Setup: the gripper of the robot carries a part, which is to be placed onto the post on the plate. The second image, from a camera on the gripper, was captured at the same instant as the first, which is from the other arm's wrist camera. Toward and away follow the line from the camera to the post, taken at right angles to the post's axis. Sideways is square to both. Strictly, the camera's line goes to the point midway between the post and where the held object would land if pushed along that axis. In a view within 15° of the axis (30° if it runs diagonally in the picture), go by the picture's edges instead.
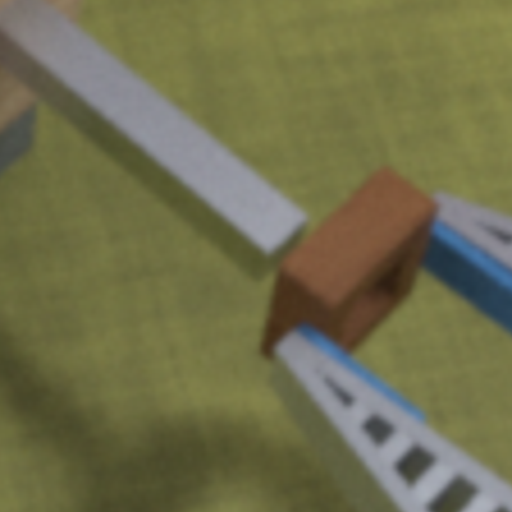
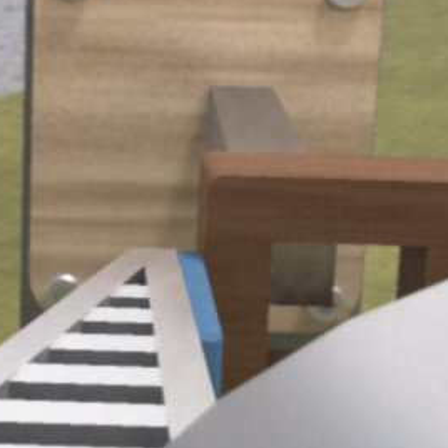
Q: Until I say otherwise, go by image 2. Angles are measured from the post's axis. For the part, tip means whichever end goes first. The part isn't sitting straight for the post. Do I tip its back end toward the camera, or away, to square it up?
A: Away
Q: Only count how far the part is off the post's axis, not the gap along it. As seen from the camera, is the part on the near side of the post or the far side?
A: far
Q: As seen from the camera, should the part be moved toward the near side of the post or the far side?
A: near
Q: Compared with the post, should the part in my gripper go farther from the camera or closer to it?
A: It should go closer to the camera.
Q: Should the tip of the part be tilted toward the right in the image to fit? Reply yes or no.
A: yes
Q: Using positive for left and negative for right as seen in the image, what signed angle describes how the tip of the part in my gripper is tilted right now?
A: 2.1°
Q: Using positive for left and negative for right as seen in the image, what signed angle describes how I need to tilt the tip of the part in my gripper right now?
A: -2.1°
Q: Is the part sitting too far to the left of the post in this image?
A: No
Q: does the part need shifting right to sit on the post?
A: no
